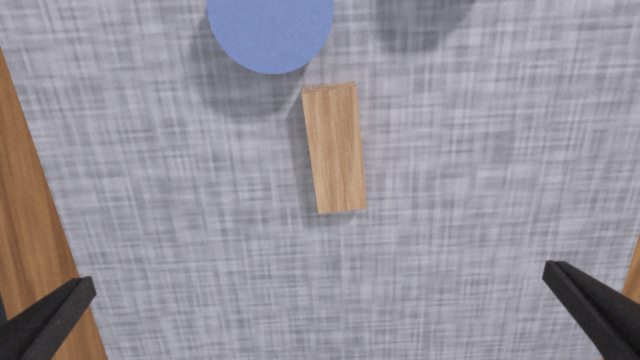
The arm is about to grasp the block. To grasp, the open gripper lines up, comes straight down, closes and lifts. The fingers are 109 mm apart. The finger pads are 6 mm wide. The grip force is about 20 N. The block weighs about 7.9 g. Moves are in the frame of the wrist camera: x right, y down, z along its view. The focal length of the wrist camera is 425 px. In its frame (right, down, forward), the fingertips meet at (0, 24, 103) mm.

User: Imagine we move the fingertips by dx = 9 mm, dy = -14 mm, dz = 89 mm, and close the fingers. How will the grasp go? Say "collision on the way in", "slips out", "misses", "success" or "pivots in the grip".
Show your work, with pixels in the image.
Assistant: Open fingertips: (218, 204) and (459, 196)
Their height above the table: 5 mm
Way in: clear.
The fingers overlap it by 6 mm from their tips.
Width at the pads: 21 mm
Once gripped, the pads press on it head-on.
Weight: about 7.9 g
Center of mass: (335, 149), 25 mm horizontally from the middle of where it's gripped
The pads can hold that.
Answer: success
